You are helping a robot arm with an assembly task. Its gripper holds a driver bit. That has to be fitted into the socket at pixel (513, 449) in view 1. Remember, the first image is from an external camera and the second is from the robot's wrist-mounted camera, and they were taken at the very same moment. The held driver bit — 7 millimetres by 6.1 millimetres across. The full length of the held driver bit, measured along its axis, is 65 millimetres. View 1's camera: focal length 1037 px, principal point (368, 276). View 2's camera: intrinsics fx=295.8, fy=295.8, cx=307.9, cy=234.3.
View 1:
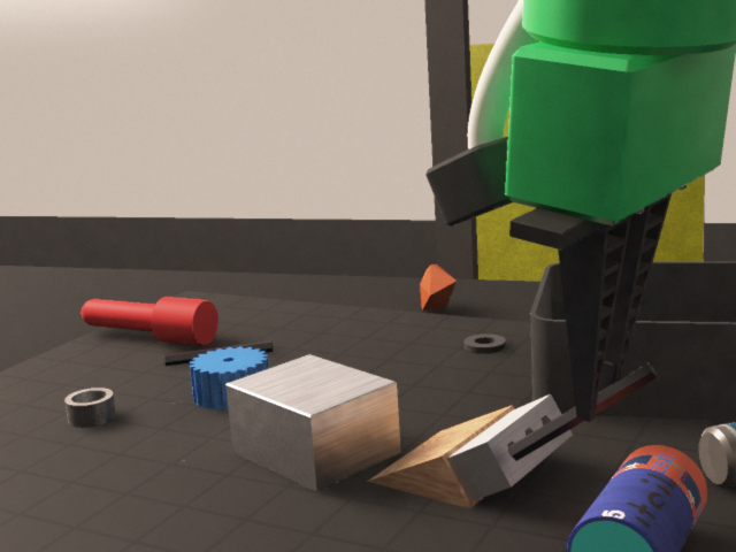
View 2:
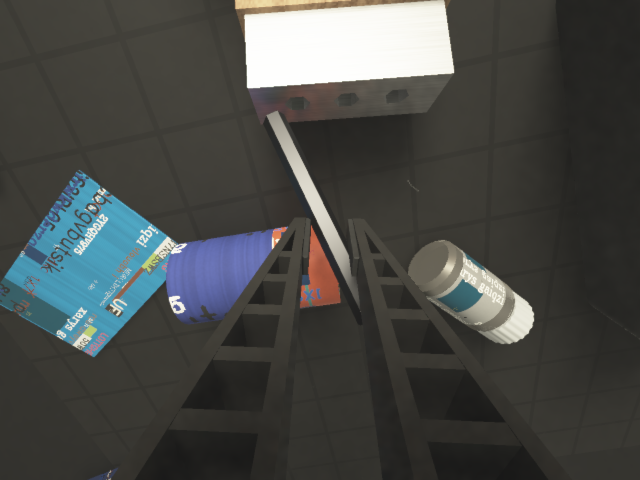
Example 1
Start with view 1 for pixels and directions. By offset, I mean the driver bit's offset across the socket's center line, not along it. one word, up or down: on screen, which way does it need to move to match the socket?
up

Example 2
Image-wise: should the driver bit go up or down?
Up

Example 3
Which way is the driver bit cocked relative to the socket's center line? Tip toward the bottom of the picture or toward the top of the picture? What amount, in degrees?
9° down

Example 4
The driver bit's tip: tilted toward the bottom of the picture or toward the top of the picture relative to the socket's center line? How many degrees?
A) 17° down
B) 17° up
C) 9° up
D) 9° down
D

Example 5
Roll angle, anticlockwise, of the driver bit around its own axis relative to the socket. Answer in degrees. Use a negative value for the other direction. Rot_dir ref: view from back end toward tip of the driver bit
1

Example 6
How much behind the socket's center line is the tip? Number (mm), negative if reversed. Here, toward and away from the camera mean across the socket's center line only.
-7.5

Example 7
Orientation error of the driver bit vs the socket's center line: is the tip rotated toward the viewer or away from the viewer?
Toward

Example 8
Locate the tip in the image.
(512, 454)

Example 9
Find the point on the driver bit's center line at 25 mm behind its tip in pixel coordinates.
(565, 422)

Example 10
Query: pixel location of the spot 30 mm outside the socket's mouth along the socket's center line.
(572, 426)

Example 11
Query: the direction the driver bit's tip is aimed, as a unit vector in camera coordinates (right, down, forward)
[-0.78, 0.55, 0.30]

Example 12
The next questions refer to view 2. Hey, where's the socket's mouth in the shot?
(297, 103)

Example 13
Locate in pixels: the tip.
(273, 117)

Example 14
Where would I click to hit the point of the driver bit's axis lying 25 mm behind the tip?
(307, 188)

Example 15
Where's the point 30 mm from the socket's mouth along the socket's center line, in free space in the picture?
(303, 199)

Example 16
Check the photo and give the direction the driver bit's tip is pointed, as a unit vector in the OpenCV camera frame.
[-0.41, -0.89, 0.21]

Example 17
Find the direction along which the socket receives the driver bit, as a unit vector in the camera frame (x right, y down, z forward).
[-0.07, -0.99, 0.13]

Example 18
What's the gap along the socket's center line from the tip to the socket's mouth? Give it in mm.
4.0 mm

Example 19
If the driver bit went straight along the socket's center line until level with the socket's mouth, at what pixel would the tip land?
(272, 105)

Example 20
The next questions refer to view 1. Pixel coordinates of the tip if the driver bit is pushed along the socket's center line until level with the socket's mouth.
(504, 457)
